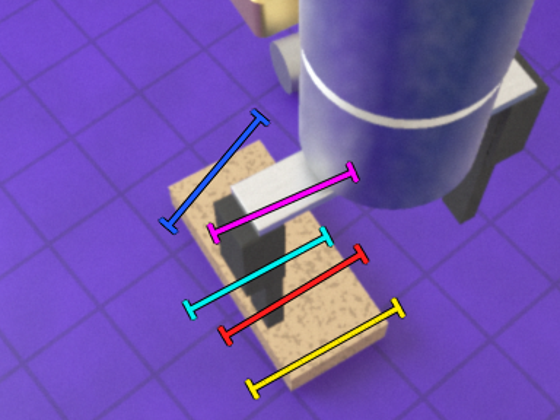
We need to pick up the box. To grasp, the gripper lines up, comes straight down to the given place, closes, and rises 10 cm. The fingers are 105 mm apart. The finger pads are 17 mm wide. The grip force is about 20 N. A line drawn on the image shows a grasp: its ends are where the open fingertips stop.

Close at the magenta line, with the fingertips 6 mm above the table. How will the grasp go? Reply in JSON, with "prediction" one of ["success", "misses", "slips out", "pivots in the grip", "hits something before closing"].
{"prediction": "hits something before closing"}
